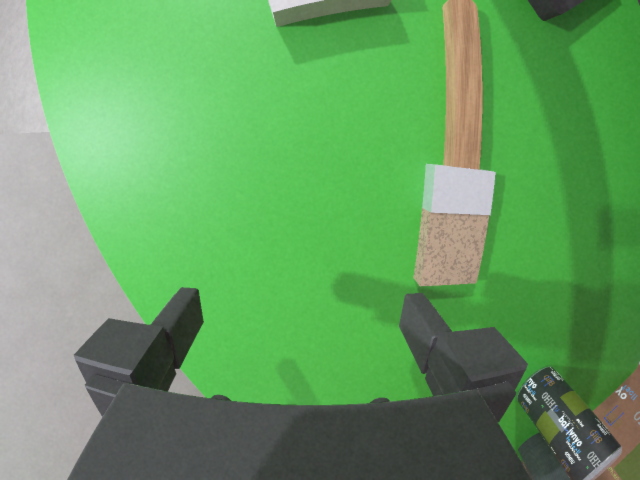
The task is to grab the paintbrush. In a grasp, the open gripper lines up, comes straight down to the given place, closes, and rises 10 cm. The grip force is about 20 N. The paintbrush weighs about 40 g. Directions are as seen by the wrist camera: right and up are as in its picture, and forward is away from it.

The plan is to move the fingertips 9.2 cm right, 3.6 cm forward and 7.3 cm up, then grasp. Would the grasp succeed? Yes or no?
Yes

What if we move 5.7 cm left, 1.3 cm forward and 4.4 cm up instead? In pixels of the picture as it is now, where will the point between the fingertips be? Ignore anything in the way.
(182, 207)

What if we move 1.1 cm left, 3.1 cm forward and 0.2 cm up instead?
(283, 291)

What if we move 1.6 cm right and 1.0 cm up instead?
(341, 286)

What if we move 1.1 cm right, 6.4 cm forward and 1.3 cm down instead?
(325, 306)

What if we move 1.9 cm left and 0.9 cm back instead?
(248, 316)

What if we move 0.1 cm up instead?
(301, 309)
